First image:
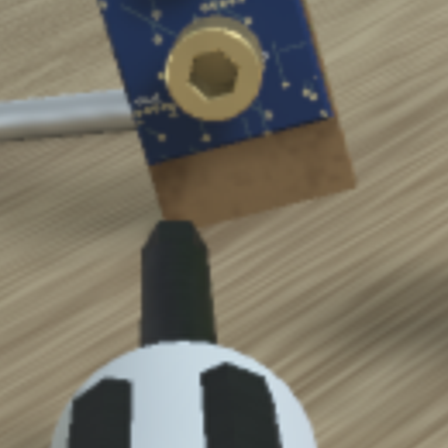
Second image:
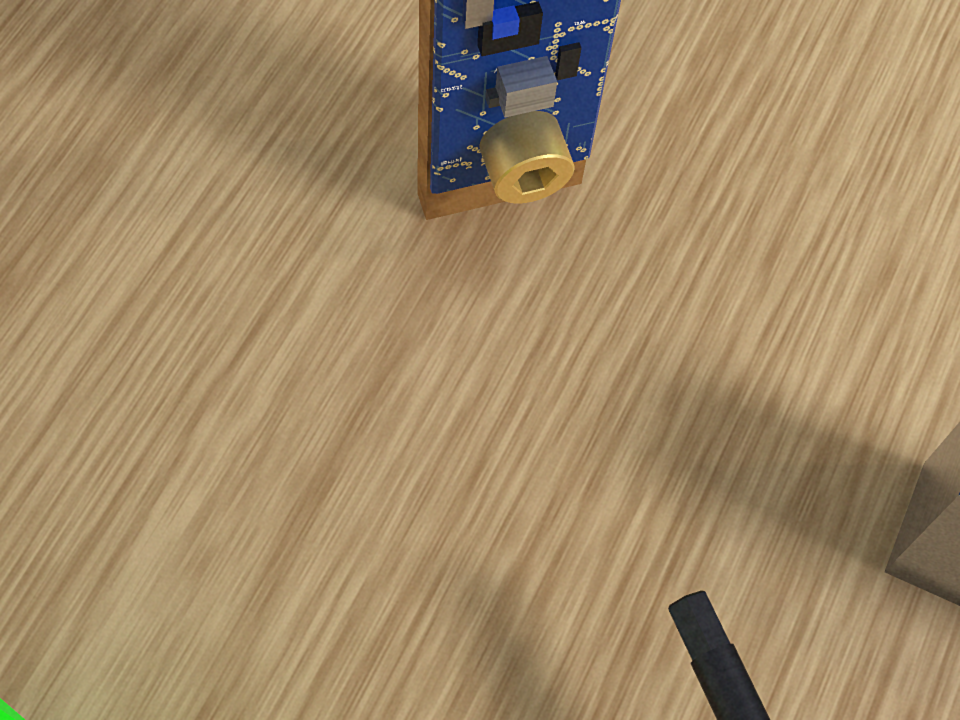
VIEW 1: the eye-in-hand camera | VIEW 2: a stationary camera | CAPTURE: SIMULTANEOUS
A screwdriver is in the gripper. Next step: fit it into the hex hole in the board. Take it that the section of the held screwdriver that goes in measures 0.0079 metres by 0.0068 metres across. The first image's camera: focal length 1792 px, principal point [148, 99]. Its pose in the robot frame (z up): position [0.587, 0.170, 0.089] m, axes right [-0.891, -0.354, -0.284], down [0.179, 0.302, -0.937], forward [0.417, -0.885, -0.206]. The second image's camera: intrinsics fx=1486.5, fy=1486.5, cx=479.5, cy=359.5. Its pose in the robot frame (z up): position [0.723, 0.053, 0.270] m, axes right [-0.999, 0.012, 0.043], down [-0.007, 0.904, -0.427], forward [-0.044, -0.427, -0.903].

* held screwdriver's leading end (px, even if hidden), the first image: [174, 246]
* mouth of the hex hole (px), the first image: [213, 75]
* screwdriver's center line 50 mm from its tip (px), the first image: [180, 401]
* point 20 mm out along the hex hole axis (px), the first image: [205, 104]
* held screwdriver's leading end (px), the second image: [686, 599]
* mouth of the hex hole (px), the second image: [535, 180]
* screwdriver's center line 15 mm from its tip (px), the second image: [725, 681]
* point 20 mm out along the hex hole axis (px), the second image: [567, 269]
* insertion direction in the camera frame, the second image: [-0.29, -0.87, 0.40]
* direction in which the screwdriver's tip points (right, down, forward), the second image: [-0.38, -0.84, 0.39]
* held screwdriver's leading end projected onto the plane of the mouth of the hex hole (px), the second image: [535, 185]
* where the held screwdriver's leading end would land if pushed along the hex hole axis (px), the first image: [216, 83]

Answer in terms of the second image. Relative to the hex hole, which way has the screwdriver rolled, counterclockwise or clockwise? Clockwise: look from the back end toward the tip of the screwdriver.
clockwise

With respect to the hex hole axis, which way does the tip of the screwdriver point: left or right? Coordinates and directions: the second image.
left

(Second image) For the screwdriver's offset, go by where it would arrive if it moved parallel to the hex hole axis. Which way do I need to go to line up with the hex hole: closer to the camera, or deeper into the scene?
Closer to the camera.

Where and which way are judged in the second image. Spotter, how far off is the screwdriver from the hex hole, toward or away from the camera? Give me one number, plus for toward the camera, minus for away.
-1.5 mm

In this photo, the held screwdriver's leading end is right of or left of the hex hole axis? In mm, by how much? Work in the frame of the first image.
right, 0.5 mm

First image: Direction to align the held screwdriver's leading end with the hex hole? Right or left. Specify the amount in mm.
left, 0.5 mm

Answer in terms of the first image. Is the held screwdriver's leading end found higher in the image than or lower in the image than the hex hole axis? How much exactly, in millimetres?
lower, 1.4 mm

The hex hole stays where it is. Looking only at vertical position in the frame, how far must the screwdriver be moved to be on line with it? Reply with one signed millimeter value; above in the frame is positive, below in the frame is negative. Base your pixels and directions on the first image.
+1.4 mm
